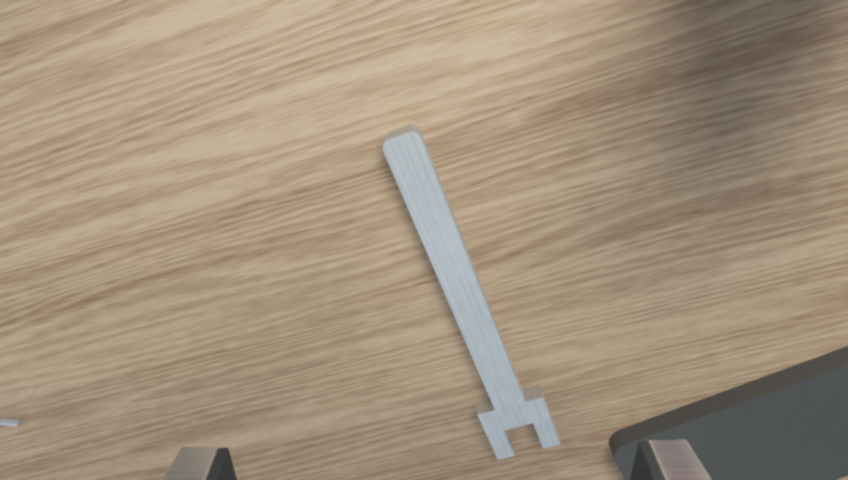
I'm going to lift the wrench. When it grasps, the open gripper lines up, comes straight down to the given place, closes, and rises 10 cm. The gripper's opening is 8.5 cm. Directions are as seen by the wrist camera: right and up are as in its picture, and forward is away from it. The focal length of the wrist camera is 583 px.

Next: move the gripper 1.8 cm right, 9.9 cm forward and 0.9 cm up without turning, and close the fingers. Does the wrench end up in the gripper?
No.
